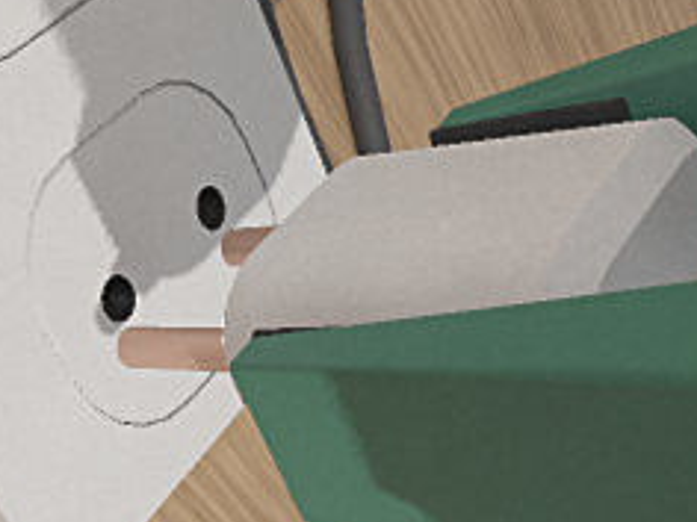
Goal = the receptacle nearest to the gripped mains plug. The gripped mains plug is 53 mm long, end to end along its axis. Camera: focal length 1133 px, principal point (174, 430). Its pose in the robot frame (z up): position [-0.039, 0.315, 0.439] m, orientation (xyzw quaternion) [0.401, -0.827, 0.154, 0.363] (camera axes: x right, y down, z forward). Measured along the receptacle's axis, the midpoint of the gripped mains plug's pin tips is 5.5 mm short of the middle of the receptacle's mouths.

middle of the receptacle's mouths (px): (166, 251)
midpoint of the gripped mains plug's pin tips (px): (181, 295)
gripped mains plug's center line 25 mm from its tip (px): (369, 291)
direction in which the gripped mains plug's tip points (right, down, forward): [-0.69, -0.07, 0.72]
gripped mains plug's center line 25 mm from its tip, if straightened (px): (375, 283)
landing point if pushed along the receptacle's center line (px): (146, 297)
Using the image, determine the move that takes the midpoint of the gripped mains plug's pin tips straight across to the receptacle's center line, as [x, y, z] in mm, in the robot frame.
[2.3, -5.9, 0.0]
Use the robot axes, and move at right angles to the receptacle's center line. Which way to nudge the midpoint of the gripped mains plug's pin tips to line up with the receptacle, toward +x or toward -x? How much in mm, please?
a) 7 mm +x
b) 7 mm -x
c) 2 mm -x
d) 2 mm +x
d
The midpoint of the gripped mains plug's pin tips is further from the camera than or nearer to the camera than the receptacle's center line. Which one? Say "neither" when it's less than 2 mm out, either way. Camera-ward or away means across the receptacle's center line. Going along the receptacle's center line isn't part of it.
nearer
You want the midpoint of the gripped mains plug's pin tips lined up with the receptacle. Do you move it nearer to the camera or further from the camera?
further
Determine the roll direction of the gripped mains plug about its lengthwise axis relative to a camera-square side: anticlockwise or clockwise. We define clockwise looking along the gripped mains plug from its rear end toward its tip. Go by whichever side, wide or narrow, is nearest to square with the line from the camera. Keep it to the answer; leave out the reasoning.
anticlockwise
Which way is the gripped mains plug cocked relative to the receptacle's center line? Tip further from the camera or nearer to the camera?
further
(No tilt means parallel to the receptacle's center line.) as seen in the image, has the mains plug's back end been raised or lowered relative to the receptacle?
it's been lowered.
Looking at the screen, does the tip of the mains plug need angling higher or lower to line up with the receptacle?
Lower
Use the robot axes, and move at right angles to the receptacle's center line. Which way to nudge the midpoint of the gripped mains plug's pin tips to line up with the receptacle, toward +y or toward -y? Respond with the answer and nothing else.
-y
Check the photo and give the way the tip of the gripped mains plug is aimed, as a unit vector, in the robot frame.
[0.00, -0.05, -1.00]
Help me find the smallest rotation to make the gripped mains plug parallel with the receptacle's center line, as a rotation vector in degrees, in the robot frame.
[3, 0, 0]
